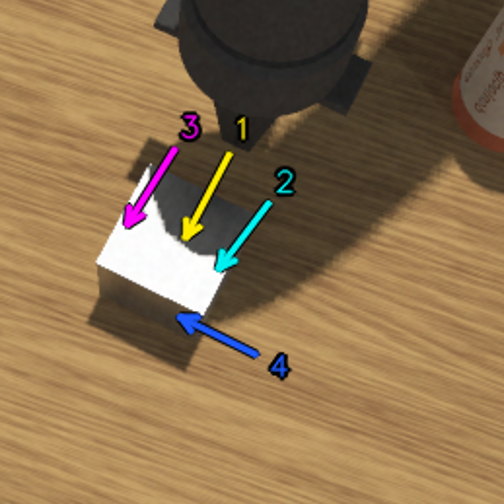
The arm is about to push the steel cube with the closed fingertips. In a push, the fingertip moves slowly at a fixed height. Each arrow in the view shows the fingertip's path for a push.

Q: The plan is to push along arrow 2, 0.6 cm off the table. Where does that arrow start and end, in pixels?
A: From (268, 203) to (219, 268)

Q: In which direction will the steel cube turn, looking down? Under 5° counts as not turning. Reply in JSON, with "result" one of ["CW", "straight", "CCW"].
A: {"result": "CW"}
